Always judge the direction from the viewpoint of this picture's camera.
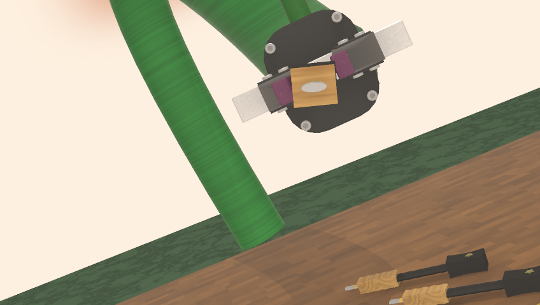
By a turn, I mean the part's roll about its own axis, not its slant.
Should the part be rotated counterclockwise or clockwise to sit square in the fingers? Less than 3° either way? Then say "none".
counterclockwise
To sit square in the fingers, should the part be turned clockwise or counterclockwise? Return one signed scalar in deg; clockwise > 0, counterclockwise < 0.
-19.0
